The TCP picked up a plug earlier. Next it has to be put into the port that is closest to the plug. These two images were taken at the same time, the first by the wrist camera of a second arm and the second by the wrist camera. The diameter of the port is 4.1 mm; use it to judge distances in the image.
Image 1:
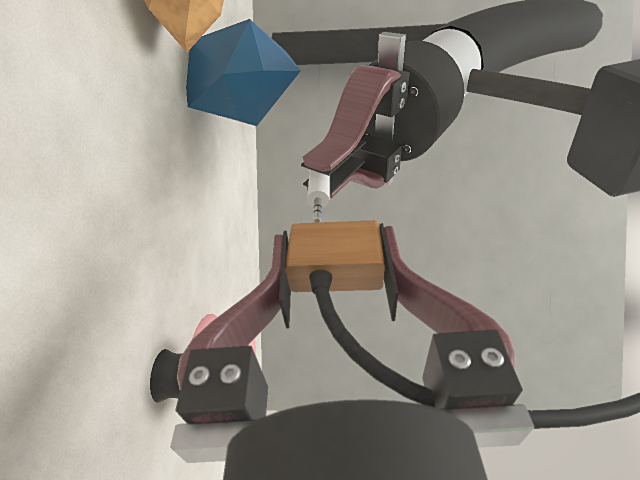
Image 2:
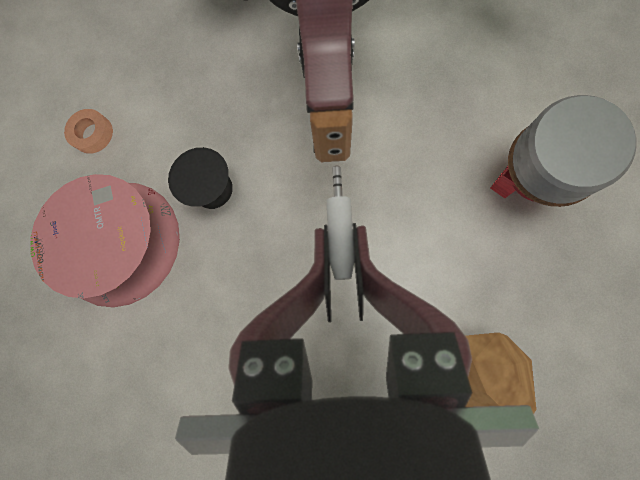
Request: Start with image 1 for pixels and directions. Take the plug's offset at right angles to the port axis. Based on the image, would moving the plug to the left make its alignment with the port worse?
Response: Yes

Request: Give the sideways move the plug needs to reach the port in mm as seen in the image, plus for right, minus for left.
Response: +2.4 mm

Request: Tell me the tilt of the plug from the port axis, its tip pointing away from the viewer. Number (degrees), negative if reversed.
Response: 0.0
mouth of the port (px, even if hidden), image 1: (322, 230)
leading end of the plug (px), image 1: (317, 221)
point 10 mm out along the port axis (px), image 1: (323, 214)
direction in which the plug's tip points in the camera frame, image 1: [-0.03, 0.70, -0.71]
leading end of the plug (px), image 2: (336, 166)
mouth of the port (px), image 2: (334, 151)
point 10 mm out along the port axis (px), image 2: (336, 175)
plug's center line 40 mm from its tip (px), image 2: (342, 265)
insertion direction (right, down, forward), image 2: [-0.05, -0.98, 0.20]
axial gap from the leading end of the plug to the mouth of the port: 5.5 mm
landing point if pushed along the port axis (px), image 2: (335, 154)
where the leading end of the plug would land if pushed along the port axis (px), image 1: (316, 230)
